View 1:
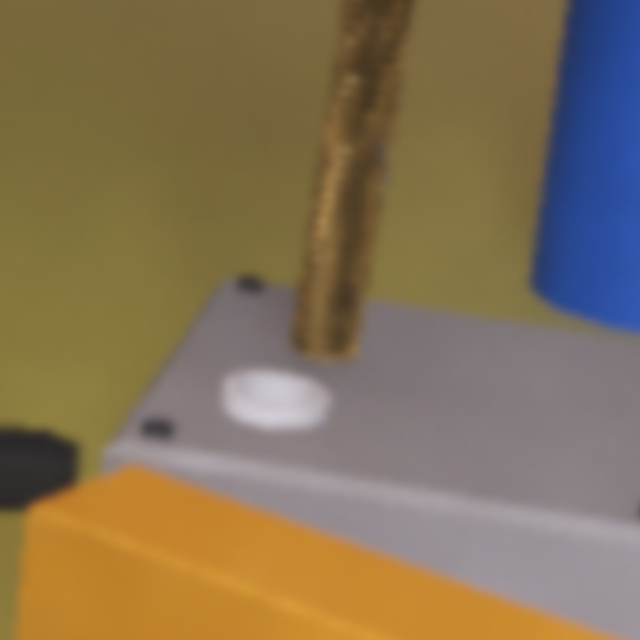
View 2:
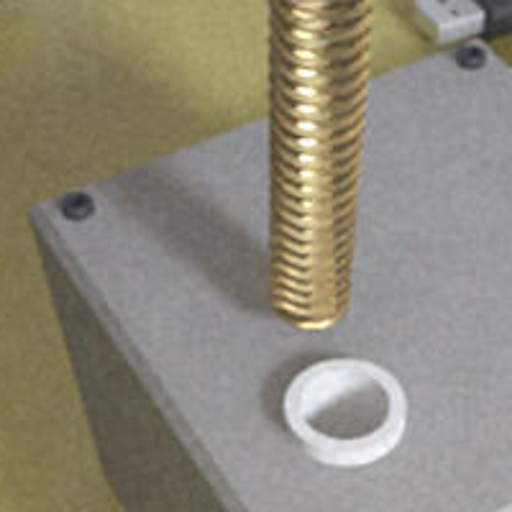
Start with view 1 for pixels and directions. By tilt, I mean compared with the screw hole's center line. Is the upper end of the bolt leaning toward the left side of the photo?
No
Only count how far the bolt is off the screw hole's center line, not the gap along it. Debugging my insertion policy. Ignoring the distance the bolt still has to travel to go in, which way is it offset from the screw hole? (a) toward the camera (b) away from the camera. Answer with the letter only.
b
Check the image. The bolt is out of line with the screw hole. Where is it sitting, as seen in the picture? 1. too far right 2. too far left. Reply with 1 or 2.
1
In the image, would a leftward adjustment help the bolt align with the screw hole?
Yes
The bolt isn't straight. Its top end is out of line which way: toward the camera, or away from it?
toward
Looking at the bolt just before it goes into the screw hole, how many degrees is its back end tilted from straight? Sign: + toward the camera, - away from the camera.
+2°
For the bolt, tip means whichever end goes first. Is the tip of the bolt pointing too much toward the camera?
No
